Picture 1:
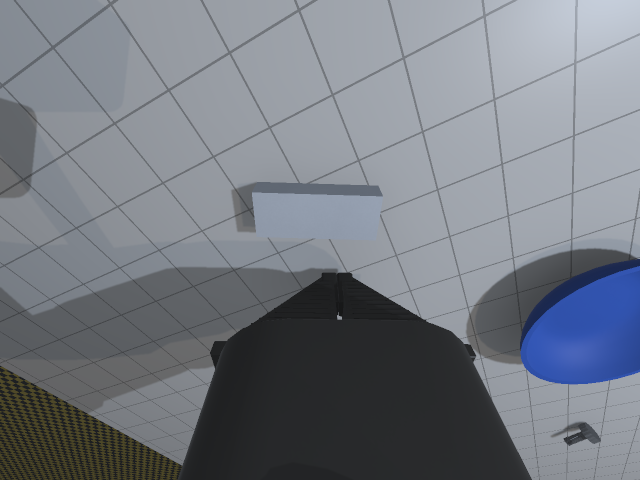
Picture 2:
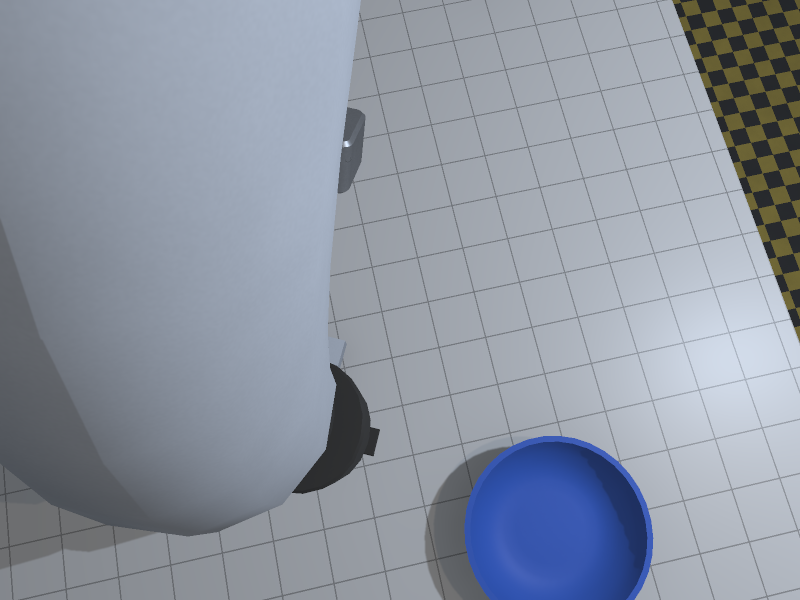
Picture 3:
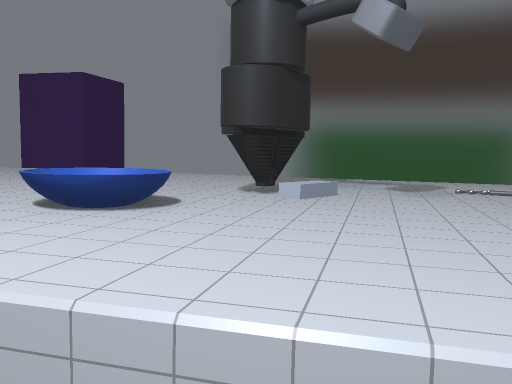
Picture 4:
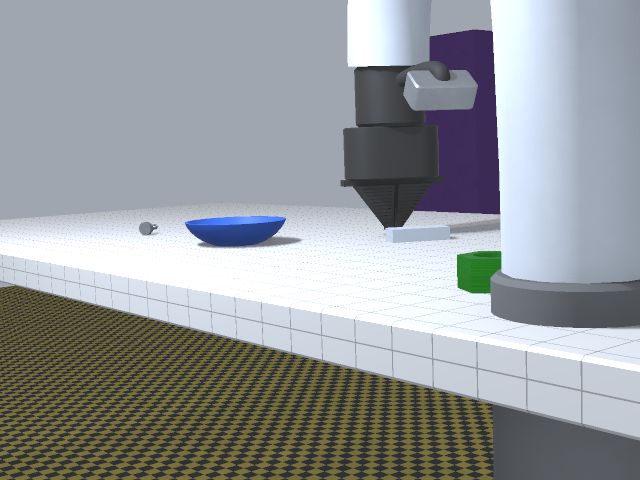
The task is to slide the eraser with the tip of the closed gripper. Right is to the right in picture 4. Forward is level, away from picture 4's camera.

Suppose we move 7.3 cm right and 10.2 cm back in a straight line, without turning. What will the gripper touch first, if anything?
The eraser
